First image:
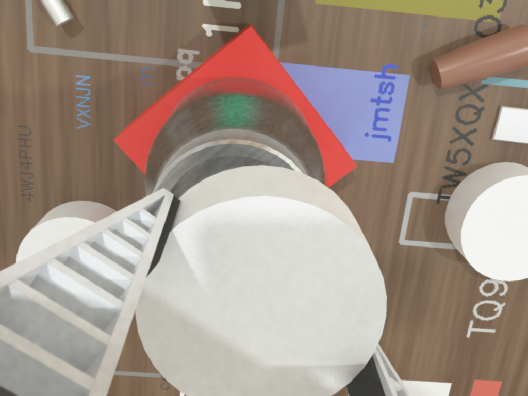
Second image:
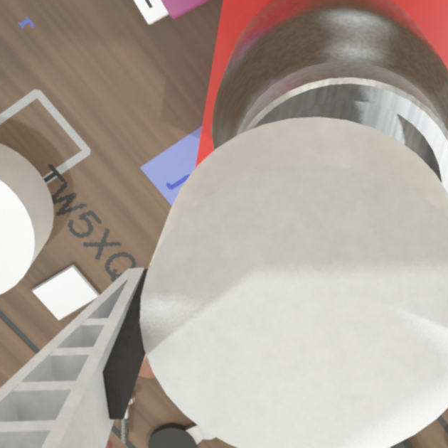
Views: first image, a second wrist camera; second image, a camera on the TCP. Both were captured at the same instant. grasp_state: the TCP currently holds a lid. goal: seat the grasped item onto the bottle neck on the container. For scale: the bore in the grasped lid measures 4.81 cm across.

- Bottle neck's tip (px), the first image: (233, 223)
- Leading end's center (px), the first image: (259, 267)
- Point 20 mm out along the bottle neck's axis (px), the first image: (231, 255)
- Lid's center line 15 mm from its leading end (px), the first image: (261, 299)
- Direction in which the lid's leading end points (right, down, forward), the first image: [-0.03, -0.34, 0.94]
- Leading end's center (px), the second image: (312, 257)
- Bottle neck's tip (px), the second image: (345, 193)
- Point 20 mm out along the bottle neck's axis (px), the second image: (351, 240)
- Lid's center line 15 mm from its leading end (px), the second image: (314, 304)
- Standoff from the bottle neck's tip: 21.7 mm
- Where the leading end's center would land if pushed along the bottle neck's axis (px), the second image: (311, 204)
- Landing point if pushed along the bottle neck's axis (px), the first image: (257, 231)
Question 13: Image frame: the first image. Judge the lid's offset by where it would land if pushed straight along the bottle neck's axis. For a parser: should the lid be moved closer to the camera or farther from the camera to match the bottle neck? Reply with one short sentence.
It should be moved closer to the camera.
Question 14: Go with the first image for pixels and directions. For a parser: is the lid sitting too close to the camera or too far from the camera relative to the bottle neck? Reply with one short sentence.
It is too far from the camera.
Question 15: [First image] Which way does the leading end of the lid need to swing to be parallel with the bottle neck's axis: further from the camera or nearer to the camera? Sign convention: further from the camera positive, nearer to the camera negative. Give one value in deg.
0.0
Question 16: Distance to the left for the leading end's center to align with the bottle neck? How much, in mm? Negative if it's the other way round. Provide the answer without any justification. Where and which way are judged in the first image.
6.6
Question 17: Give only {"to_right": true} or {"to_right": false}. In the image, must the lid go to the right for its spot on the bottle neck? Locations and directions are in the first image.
{"to_right": false}
